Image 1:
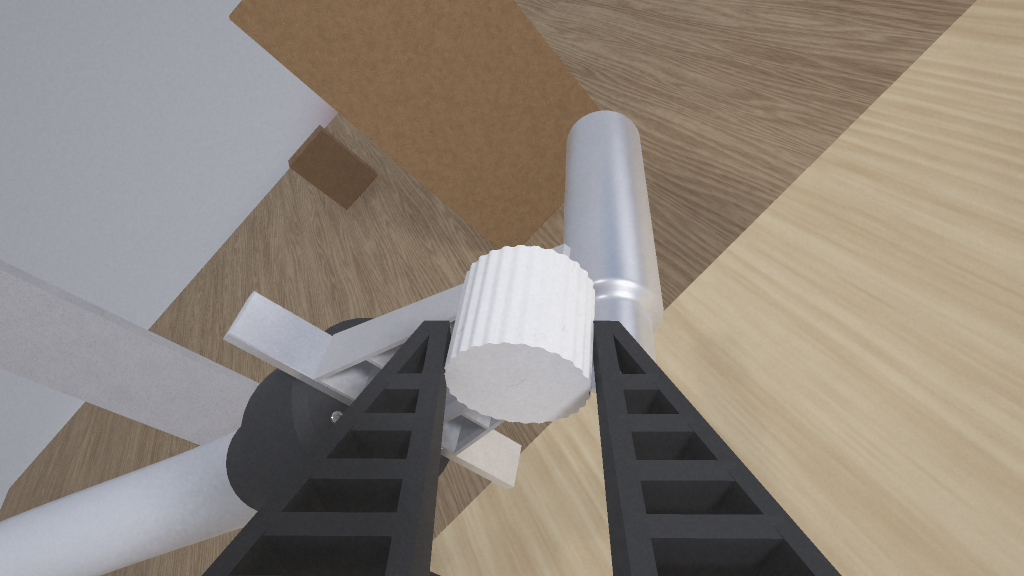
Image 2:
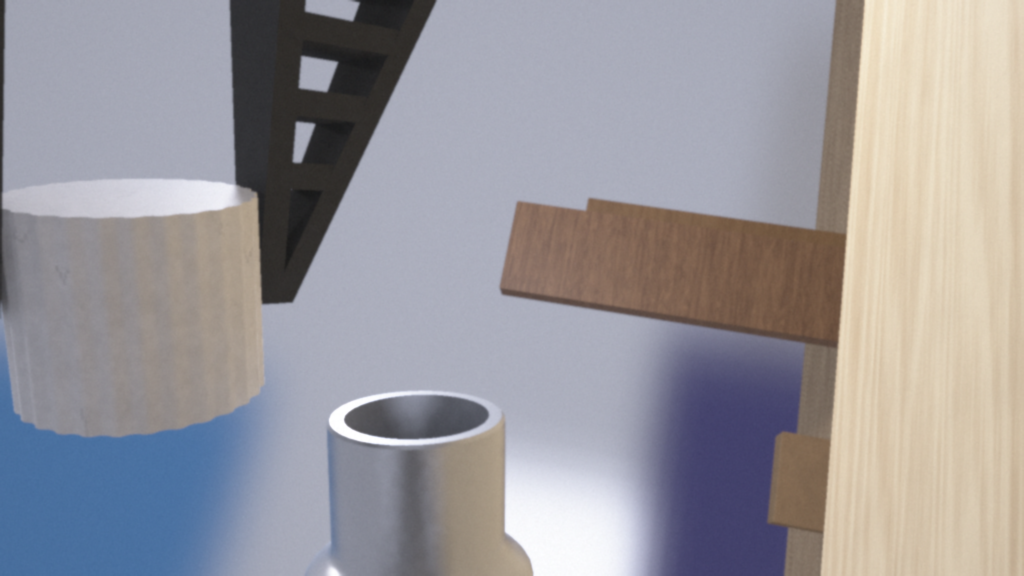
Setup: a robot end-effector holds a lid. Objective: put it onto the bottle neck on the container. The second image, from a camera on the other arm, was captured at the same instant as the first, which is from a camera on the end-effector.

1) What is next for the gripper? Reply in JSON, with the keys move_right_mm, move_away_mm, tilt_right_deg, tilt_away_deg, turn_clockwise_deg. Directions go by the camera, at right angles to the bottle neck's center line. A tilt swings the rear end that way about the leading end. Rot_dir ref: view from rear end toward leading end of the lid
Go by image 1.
{"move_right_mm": 18.6, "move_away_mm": 26.8, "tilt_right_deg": 2, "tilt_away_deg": -5, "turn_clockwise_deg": 0}
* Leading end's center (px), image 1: (529,291)
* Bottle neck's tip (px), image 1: (614,371)
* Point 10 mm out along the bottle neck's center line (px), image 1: (615,407)
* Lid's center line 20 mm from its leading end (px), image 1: (518,374)
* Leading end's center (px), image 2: (145,388)
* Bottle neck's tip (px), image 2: (416,415)
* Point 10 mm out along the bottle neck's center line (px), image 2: (415,326)
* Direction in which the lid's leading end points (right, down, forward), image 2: [-0.04, 0.97, 0.26]
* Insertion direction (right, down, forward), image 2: [0.00, 0.99, 0.16]
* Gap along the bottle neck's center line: 0.2 cm
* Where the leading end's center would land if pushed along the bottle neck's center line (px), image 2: (146,400)
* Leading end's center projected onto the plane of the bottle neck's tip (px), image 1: (529,286)
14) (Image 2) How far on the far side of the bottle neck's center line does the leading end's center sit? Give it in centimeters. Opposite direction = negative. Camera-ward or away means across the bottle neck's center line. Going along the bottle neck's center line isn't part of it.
+1.4
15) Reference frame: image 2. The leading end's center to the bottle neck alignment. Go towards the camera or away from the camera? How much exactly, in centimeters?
Towards, 1.4 cm
